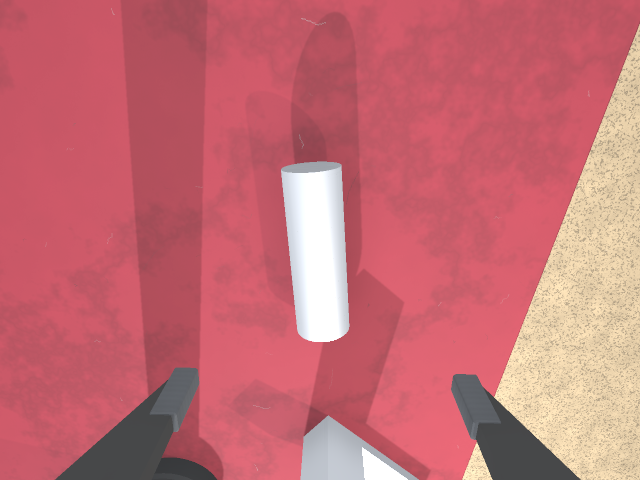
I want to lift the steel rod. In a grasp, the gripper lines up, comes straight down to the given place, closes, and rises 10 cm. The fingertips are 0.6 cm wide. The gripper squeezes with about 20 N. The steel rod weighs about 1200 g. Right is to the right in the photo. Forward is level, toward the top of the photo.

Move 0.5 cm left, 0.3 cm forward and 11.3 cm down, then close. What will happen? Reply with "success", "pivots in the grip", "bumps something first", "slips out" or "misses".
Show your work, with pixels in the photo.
Open fingertips: (241, 261) and (396, 264)
Their height above the table: 3.3 cm
Way in: clear.
The fingers overlap it by 0.7 cm from their tips.
They meet a corner or a slope.
That's too steep for friction to hold.
Answer: slips out
